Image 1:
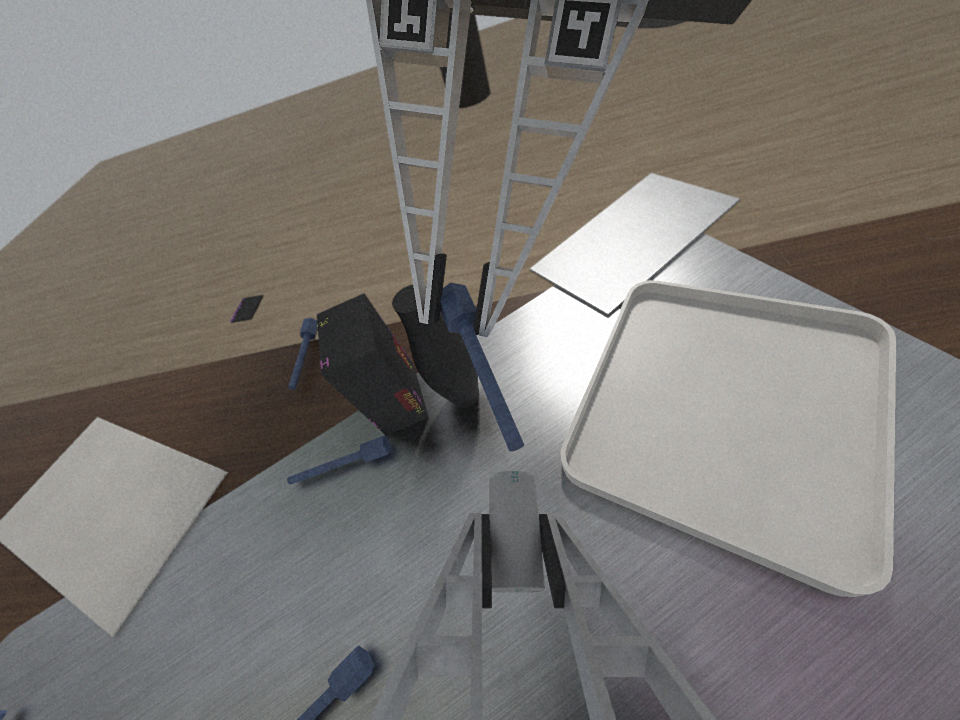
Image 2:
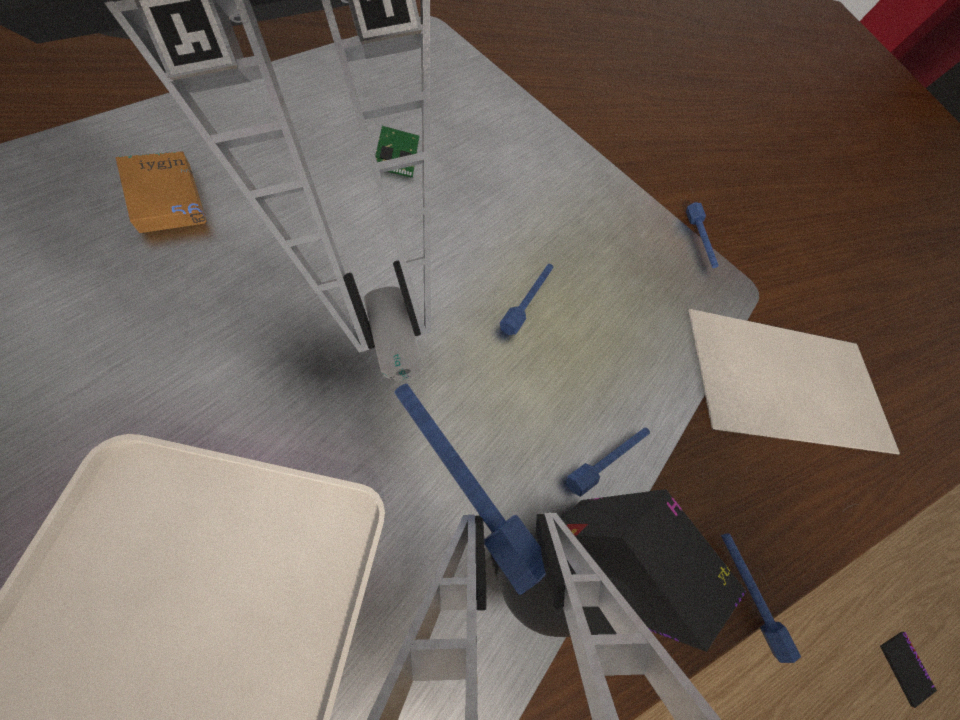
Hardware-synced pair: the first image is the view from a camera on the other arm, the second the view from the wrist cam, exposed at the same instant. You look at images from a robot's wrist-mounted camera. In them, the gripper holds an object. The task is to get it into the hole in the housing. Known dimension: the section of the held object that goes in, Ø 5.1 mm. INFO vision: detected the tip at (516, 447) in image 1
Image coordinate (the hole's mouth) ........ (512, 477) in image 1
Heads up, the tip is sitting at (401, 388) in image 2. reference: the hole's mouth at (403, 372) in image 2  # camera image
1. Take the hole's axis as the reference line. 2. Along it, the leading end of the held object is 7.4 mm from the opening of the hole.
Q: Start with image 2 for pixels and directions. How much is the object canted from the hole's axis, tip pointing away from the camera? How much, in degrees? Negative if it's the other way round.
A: 4
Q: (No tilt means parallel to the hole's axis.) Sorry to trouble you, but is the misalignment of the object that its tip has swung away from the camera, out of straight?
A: Yes
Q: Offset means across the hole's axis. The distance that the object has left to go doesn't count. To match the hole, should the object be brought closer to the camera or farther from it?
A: Farther
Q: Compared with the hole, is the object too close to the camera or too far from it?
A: Too close
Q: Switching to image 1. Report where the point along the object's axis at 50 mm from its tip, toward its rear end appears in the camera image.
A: (464, 326)
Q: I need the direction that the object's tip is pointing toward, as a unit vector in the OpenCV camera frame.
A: [0.34, 0.79, -0.51]
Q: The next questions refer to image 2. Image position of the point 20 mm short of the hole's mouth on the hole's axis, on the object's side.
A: (417, 427)
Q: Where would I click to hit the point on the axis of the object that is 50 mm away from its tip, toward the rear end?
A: (496, 522)
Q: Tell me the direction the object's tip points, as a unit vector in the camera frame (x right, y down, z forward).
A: [-0.60, -0.74, 0.30]
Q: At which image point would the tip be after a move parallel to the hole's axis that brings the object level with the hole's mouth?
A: (396, 368)
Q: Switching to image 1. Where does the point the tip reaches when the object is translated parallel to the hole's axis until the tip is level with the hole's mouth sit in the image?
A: (518, 471)
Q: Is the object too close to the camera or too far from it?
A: Too close
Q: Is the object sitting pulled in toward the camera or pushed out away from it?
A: Pulled in toward the camera, 5.7 mm.
